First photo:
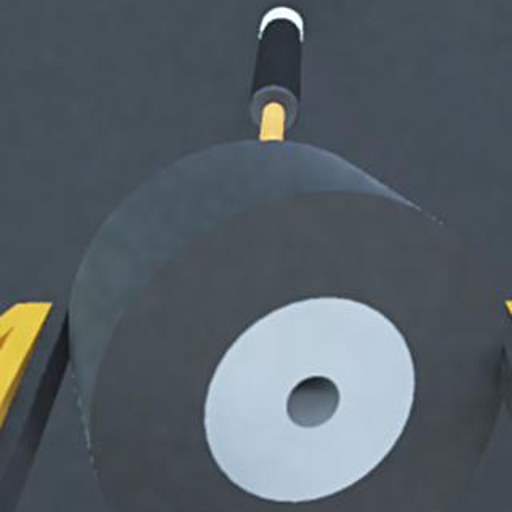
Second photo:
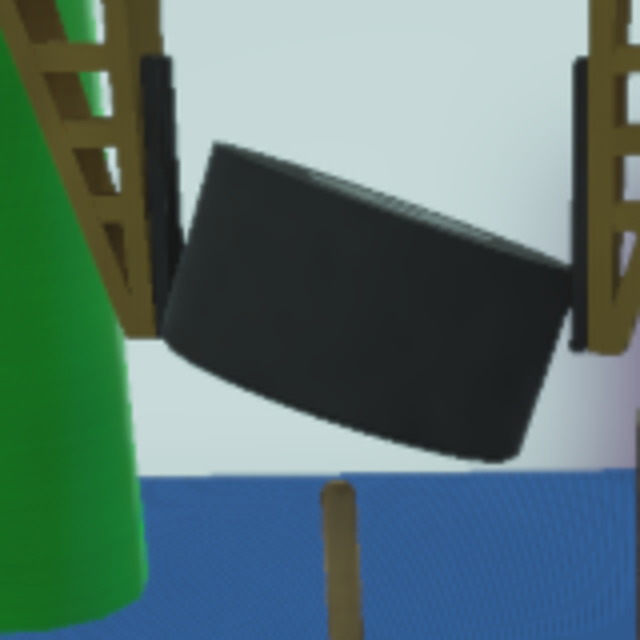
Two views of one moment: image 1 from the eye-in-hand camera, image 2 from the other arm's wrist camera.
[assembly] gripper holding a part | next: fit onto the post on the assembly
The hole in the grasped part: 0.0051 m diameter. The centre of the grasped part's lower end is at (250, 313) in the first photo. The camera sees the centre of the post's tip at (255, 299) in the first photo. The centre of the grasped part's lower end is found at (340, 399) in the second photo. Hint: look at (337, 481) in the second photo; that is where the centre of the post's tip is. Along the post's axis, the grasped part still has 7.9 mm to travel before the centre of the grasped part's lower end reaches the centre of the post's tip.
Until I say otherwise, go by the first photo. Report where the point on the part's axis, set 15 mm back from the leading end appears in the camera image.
(294, 375)

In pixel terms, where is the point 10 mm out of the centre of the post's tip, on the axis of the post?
(250, 347)

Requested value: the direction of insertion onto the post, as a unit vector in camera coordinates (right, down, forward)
[0.01, -0.38, 0.93]

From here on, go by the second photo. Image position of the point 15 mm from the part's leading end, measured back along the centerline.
(384, 257)

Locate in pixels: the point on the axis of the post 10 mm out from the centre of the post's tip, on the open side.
(332, 384)

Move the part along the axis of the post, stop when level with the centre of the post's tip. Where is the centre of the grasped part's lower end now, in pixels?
(344, 476)

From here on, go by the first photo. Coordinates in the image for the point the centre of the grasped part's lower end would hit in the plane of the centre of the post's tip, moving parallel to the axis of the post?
(254, 277)

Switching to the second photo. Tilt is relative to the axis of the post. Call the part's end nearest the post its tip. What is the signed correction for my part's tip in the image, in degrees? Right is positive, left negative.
21°

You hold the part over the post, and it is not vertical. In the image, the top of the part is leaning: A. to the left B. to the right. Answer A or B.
B

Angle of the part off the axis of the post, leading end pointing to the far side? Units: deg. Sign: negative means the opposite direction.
-2

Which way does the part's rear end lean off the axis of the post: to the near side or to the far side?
Far side

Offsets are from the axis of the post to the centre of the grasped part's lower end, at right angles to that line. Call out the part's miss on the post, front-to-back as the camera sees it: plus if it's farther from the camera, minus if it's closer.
+3 mm

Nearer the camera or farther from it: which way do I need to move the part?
Nearer the camera.

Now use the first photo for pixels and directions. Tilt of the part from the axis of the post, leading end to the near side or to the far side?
Far side

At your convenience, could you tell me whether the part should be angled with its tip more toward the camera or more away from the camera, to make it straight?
Toward
